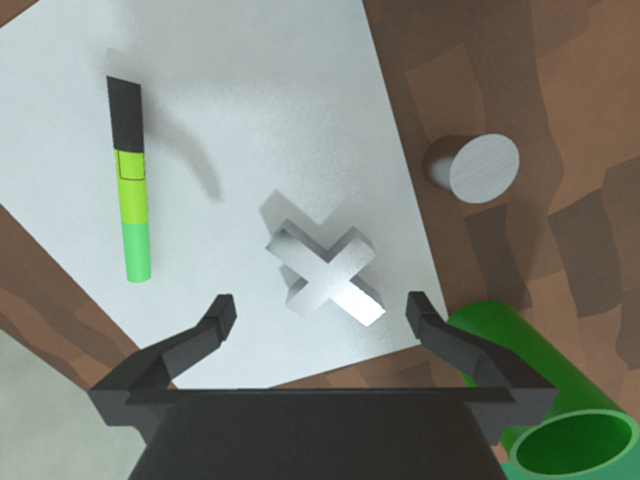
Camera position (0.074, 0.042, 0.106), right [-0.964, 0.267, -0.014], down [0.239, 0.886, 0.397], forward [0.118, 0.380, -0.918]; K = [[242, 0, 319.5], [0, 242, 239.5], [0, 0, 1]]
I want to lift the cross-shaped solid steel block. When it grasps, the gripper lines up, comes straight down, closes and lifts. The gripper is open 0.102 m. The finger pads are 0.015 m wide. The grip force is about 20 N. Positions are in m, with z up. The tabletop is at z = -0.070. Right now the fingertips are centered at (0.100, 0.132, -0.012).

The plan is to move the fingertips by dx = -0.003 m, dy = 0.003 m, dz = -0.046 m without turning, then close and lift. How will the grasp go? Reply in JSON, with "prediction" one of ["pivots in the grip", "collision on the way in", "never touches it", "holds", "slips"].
{"prediction": "holds"}

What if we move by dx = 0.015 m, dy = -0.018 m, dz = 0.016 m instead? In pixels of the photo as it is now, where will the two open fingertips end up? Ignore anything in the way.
(184, 304) and (381, 301)

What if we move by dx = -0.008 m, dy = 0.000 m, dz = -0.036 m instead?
(262, 272) and (401, 269)

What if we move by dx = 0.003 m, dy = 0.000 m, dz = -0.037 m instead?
(248, 274) and (386, 272)
